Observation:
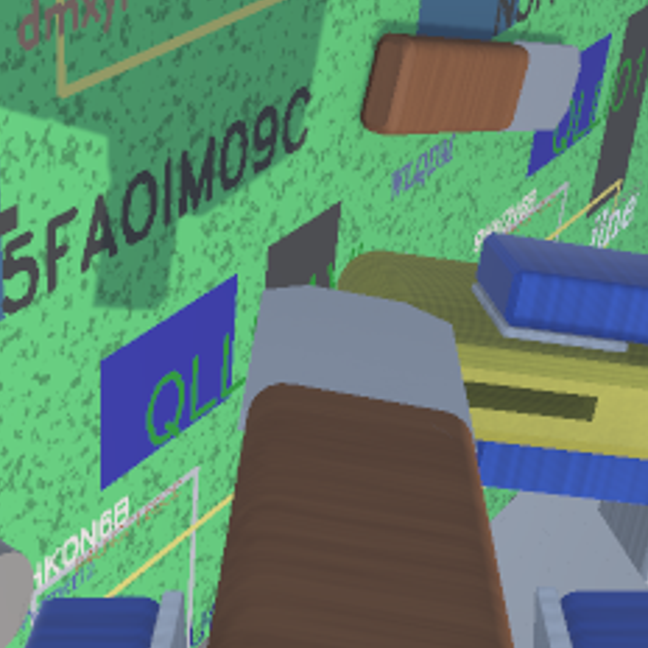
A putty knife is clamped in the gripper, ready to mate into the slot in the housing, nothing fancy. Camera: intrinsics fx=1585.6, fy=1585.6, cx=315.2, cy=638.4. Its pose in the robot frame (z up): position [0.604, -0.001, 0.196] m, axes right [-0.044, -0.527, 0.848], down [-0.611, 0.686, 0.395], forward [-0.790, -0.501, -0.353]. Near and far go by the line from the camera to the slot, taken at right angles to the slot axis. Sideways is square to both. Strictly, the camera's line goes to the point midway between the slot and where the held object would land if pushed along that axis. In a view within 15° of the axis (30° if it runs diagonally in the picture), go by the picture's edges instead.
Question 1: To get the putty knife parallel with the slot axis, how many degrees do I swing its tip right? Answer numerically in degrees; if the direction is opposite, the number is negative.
-6

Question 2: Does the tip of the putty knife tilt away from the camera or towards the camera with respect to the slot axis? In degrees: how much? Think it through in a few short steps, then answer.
Tip at (355, 298)
50 mm back along its center line: (357, 438)
If it were straight, that would be at (428, 446)
The difference has a component of 41.0 px towards the camera
At about 9.59 px/mm, that's 41.0 / 9.59 = 4.3 mm
Its rear end leans asin(4.3 / 50) = 5° that way, so its tip points away from the camera
Answer: 5° away

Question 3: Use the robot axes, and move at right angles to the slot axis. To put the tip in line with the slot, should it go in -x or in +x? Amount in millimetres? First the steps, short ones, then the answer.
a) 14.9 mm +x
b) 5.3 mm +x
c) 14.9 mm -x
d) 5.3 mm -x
Move right ≈ 10.1 mm, along [0.39, -0.71, 0.58]
Move away from the camera ≈ 22.7 mm, along [-0.83, 0.00, 0.55]
x: 10.1 × 0.39 + 22.7 × -0.83 = -14.9 mm
Answer: c

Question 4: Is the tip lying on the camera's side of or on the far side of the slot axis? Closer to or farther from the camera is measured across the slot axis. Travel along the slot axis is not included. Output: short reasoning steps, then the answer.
Tip at (355, 298), slot at (507, 398)
Gap along the axis ≈ 1.2 mm
Pushed straight in, it lands at (354, 295)
Its miss has a component of 167.6 px towards the camera
Scale that way ≈ 7.37 px/mm
Offset = 167.6 / 7.37 = 22.7 mm
Answer: camera's side

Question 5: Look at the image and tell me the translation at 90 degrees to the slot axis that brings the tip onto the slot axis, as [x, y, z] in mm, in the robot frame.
[-15.0, -7.2, 18.5]

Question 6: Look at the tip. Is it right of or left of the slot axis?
left

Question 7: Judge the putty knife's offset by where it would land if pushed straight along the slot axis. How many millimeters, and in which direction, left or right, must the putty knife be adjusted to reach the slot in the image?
10.1 mm, right

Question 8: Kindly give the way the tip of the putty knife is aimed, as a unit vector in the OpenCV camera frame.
[0.02, -0.46, 0.89]

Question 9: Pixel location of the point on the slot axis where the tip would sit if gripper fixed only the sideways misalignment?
(509, 402)
